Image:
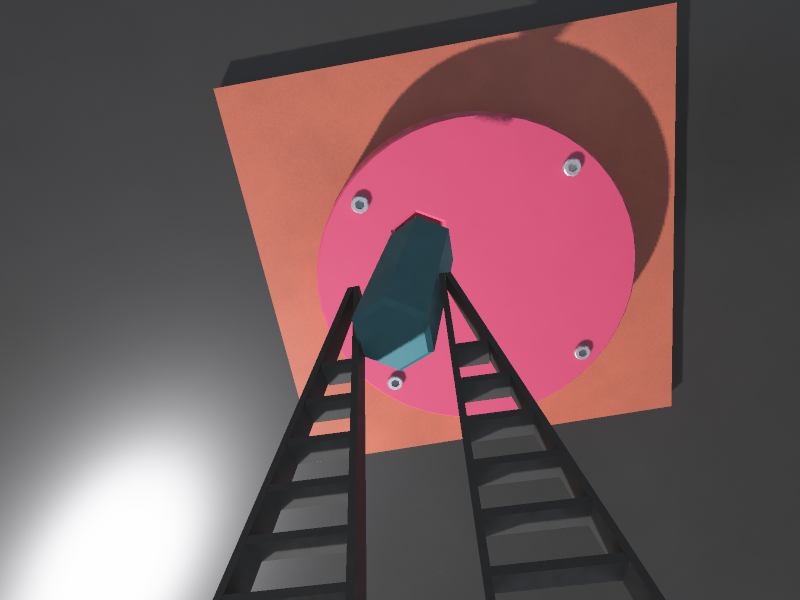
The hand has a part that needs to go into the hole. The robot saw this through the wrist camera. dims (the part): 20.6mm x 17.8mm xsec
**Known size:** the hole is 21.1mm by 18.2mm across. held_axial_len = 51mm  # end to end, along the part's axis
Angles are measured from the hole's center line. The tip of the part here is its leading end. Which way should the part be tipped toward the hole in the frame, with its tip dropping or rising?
dropping
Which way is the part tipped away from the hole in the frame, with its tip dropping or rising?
rising
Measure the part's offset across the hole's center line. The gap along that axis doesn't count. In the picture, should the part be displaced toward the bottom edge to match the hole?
Yes
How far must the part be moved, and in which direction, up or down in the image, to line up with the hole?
7 mm down
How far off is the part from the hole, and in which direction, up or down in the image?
7 mm up
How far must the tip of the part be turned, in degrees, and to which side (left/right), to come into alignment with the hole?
11 degrees, left
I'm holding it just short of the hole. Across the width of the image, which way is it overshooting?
To the left.
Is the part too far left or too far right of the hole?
left
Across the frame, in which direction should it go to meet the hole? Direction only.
right
